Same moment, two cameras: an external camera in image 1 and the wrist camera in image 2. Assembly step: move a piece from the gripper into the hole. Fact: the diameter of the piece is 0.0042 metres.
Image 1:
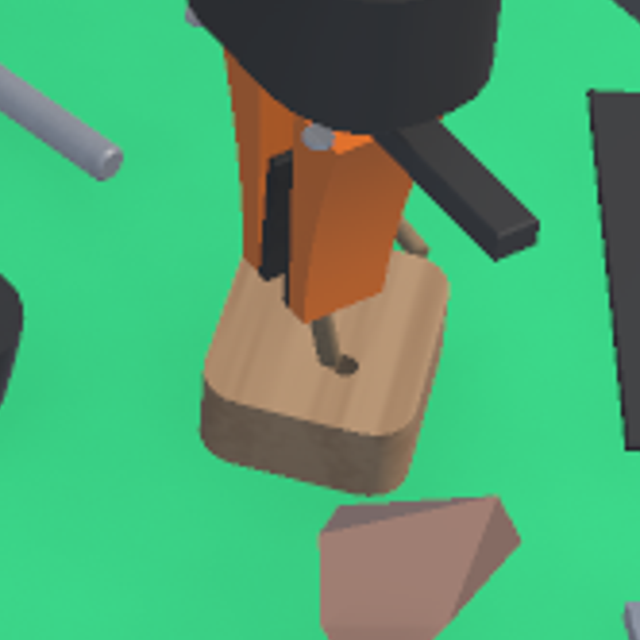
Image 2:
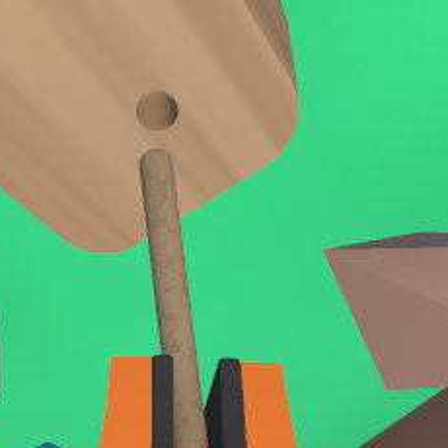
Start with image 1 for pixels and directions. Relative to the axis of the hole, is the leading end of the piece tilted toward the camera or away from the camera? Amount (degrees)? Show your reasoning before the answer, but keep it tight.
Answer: Leading end at x=329, y=357
10 mm back along its center line: x=324, y=331
If it were straight, that would be at x=333, y=317
The difference has a component of 12.3 px toward the camera
At about 4.04 px/mm, that's 12.3 / 4.04 = 3.0 mm
Its tail end leans asin(3.0 / 10) = 17° that way, so its leading end points away from the camera
Final answer: Away, 17°
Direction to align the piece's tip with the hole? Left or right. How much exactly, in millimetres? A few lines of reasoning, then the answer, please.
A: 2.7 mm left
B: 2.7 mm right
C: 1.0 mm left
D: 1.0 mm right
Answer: Leading end at x=329, y=357, hole at x=344, y=365
Gap along the axis ≈ 3.7 mm
Pushed straight in, it lands at x=328, y=372
Its miss has a component of 15.2 px left
Scale that way ≈ 5.65 px/mm
Offset = 15.2 / 5.65 = 2.7 mm
Final answer: B
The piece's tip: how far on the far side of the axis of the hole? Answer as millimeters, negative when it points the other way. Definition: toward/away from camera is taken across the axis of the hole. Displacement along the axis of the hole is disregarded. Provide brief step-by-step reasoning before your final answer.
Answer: Image 1: leading end at x=329, y=357, hole at x=344, y=365
Image 2: leading end at x=155, y=157, hole at x=157, y=111
Let g be the gap along the axis, d the offset away from image 1's camera, and s the offset to the right in image 1
s ≈ -2.7 mm
In image 1 it looks 1.0 mm out along the axis: 0.7 g + 0.71 d = 1.0
In image 2 it looks 5.0 mm out along the axis: 0.57 g - 0.56 d - 0.6 s = 5.0
Solving: g = 3.7 mm, d = -2.3 mm
Final answer: -2.3
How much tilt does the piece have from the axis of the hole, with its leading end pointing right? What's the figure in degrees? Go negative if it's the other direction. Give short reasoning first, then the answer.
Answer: Leading end at x=329, y=357
10 mm back along its center line: x=324, y=331
If it were straight, that would be at x=333, y=317
The difference has a component of 8.2 px left
At about 5.74 px/mm, that's 8.2 / 5.74 = 1.4 mm
Its tail end leans asin(1.4 / 10) = 8° that way, so its leading end points right
Final answer: 8
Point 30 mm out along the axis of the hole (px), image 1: x=356, y=243
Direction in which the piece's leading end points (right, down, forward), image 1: [0.22, 0.63, 0.75]
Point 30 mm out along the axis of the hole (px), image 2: x=154, y=306
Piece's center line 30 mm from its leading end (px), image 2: x=183, y=390
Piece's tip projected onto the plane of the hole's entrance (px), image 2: x=155, y=137
